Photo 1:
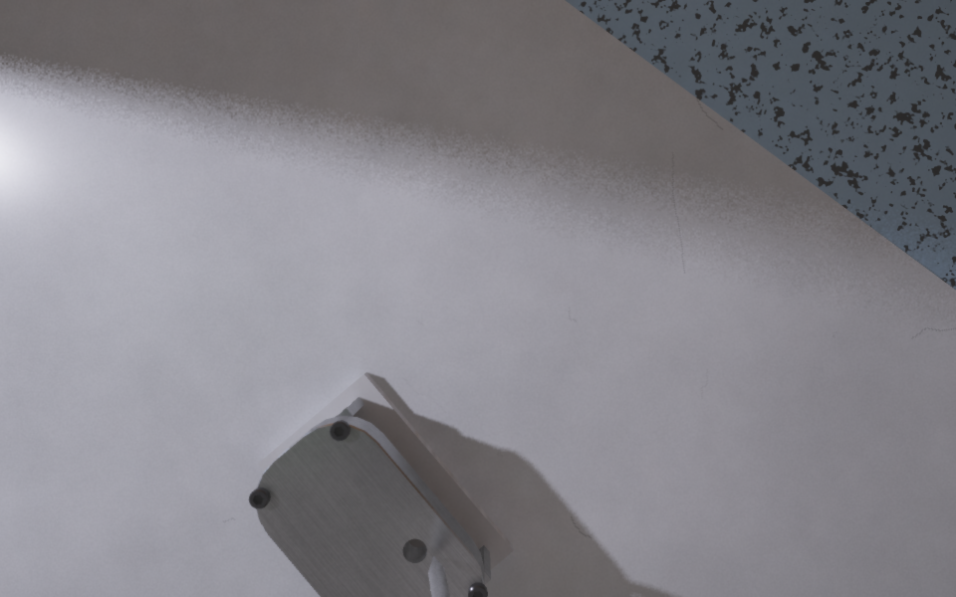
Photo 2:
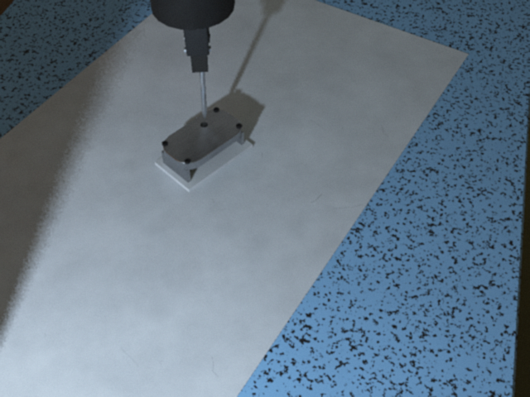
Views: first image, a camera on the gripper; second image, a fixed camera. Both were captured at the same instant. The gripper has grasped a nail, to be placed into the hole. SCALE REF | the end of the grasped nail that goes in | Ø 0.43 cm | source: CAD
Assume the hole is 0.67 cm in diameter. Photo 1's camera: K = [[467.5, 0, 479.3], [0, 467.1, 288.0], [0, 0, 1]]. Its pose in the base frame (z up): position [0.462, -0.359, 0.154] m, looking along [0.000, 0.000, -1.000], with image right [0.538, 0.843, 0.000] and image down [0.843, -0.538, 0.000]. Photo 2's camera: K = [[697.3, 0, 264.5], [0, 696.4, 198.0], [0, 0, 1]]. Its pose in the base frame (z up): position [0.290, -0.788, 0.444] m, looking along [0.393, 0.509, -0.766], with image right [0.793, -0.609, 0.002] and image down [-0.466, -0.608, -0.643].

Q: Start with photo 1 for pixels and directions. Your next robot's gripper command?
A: Tilt the nail's rear end 11.5 deg left, pivoting on its leading end. Move the nail 5.5 mm left. Then slide it straight in.
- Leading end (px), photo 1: [434, 557]
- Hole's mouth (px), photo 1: [415, 551]
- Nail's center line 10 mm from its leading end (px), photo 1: [438, 581]
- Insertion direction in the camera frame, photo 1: [0.00, 0.00, 1.00]
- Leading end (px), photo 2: [204, 119]
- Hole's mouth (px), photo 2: [204, 124]
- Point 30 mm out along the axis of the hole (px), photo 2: [201, 98]
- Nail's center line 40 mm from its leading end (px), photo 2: [202, 77]
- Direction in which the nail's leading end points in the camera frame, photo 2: [0.00, 0.78, 0.62]
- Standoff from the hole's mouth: 1.5 mm
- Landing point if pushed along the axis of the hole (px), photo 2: [205, 120]
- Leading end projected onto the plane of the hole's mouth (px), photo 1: [434, 554]
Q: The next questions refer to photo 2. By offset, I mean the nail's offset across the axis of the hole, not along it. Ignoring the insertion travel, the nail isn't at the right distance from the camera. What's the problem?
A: It's too far from the camera.
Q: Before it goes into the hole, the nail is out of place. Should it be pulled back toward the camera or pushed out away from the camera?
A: Pulled back
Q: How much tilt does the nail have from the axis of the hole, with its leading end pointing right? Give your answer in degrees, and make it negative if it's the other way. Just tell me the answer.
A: -1.4
